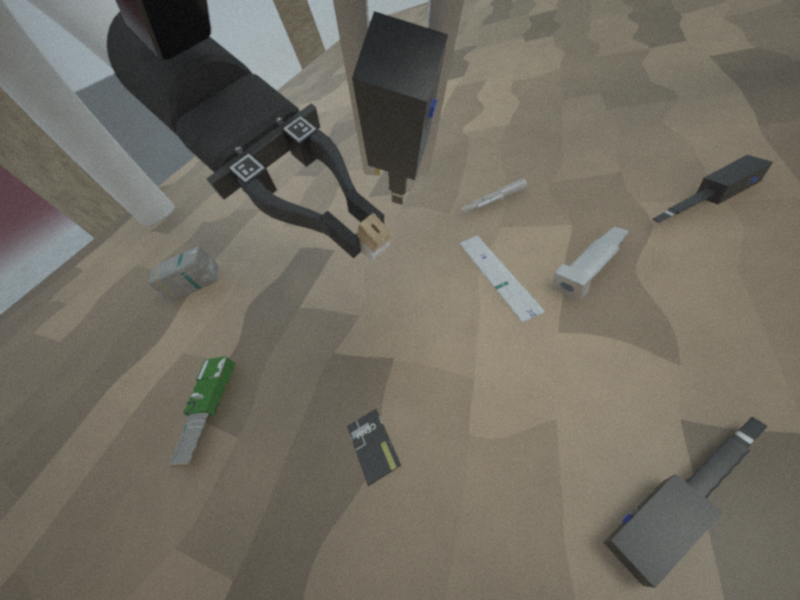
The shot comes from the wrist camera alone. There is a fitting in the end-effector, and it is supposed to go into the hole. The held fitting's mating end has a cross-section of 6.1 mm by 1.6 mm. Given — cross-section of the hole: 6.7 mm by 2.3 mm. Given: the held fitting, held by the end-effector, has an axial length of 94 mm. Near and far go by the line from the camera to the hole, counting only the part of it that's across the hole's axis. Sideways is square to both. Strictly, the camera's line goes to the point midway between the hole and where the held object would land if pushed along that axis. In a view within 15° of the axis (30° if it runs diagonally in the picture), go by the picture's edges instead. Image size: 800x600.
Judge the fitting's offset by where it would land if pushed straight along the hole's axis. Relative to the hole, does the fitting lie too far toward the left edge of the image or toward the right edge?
It lies too far toward the right edge.
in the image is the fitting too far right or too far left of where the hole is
too far right
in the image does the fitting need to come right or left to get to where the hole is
left
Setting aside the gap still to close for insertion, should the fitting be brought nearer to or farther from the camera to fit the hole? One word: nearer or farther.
nearer
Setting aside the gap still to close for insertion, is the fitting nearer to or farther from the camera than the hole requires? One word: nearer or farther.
farther
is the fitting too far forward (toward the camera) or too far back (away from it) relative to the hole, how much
too far back, 9.9 mm
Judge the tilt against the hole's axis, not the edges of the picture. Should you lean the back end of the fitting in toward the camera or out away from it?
away
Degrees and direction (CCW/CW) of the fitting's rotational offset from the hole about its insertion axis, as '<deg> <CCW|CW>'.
30 CCW
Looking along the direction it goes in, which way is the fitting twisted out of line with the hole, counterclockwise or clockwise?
It's twisted 30° counterclockwise out of line.
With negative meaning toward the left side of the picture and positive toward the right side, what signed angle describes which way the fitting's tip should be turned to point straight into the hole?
-8°
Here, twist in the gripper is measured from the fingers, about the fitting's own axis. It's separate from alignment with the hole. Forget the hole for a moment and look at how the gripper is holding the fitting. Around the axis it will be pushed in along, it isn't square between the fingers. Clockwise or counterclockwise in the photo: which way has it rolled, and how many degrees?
clockwise, 17 degrees
